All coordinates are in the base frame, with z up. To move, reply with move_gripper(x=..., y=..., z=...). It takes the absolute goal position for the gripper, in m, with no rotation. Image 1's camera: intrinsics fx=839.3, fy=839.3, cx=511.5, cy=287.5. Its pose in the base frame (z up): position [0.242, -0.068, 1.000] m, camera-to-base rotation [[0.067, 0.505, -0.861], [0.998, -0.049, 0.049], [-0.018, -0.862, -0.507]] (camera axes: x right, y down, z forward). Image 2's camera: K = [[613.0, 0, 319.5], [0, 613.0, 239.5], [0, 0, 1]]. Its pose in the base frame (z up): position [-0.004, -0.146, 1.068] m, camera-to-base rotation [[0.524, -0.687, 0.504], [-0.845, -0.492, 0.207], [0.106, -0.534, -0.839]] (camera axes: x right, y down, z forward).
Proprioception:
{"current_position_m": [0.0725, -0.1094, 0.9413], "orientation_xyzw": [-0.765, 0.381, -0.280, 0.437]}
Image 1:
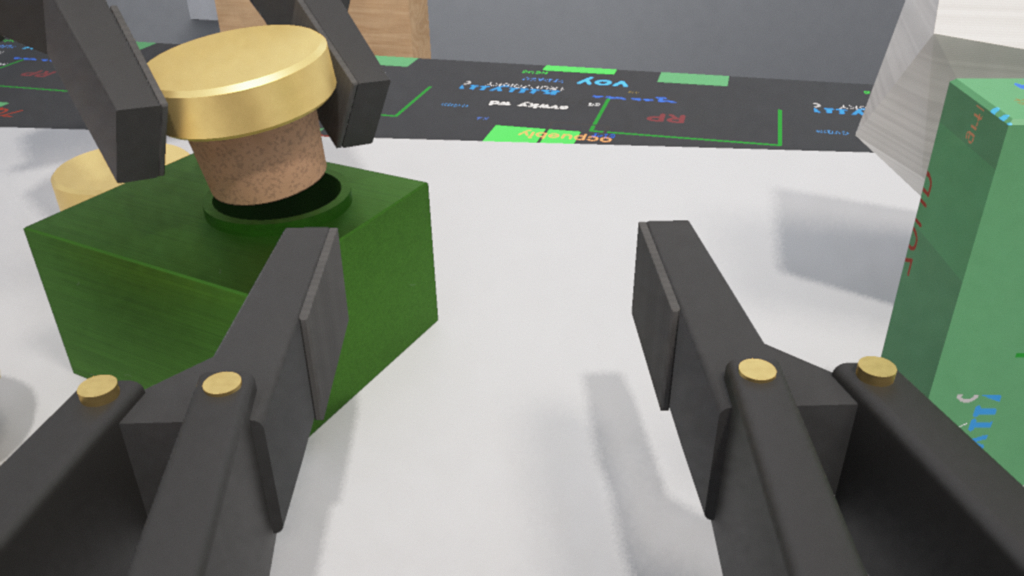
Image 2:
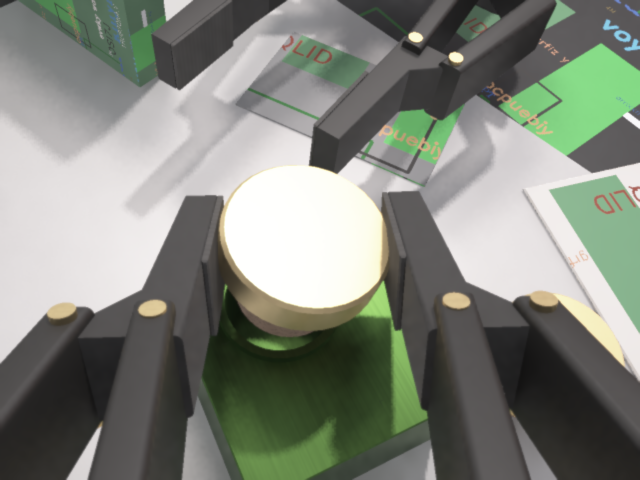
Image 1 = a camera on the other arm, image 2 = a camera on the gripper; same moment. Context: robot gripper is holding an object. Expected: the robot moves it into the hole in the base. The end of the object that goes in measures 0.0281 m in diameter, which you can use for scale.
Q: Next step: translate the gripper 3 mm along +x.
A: move_gripper(x=0.0755, y=-0.1094, z=0.9413)
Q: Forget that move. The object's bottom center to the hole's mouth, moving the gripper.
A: move_gripper(x=0.0716, y=-0.1084, z=0.9367)
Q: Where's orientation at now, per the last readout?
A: [-0.765, 0.381, -0.280, 0.437]
